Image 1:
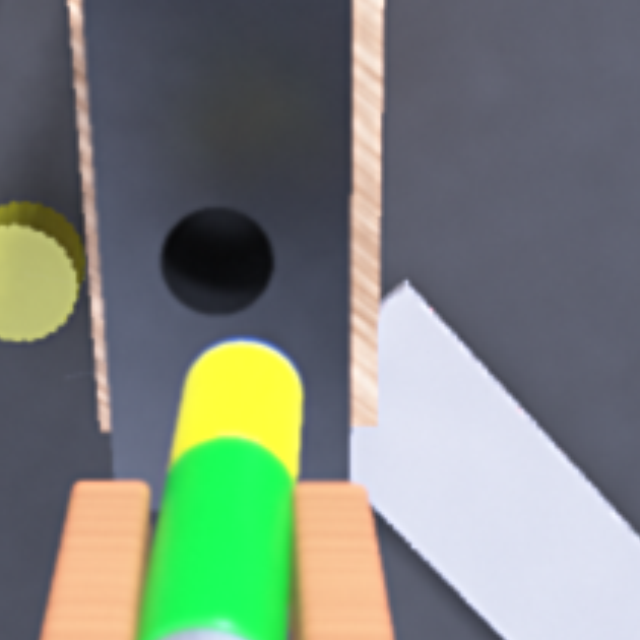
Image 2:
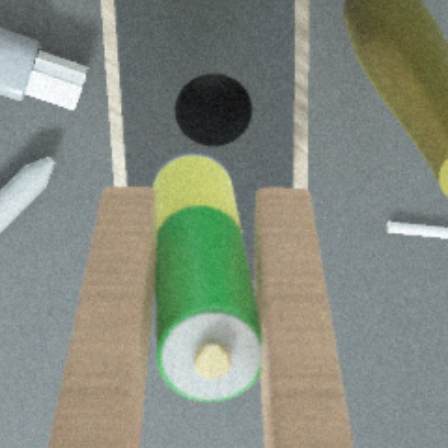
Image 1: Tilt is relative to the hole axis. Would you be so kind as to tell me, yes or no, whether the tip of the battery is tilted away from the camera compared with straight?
No
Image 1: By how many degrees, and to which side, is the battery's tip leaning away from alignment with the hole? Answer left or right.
3 degrees, right
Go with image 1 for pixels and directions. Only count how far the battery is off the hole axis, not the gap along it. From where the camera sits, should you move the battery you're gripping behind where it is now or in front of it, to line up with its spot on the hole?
In front
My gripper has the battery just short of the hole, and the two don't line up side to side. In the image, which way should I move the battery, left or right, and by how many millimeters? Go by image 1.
Left, 3.3 mm
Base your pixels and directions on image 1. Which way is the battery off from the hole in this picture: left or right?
right
